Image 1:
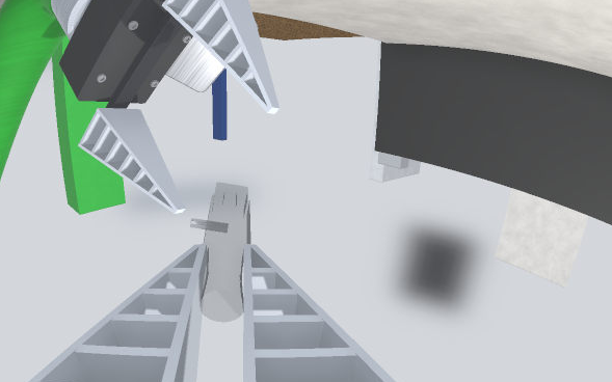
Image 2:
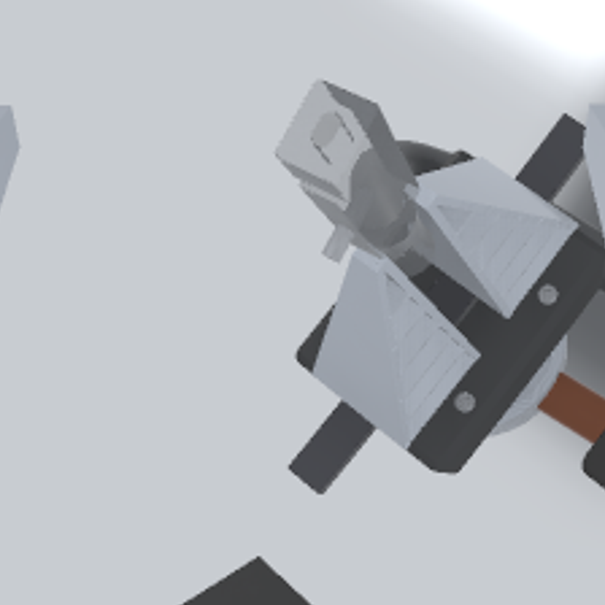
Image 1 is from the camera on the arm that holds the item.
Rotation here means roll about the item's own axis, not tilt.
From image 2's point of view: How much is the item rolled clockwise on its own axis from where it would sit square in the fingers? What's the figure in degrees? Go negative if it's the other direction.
-10
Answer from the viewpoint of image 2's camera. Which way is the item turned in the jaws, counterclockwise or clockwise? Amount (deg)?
Counterclockwise, 10°
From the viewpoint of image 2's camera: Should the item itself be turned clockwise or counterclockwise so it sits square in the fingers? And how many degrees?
Clockwise, 10°
